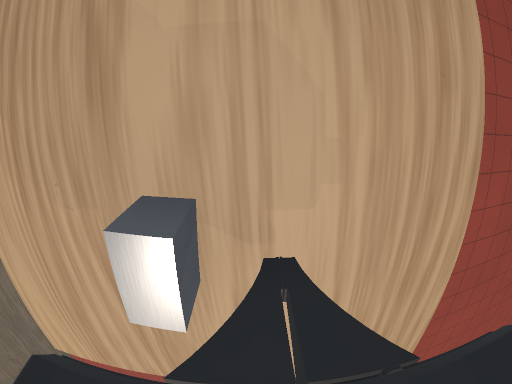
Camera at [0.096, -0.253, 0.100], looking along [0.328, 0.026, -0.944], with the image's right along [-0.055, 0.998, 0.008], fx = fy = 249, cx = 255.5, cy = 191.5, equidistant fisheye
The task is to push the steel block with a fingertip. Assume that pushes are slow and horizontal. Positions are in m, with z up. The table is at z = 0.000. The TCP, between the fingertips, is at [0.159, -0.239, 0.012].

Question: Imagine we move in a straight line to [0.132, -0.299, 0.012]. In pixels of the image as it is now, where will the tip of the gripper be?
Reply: [137, 198]

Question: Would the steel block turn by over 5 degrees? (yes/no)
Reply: yes
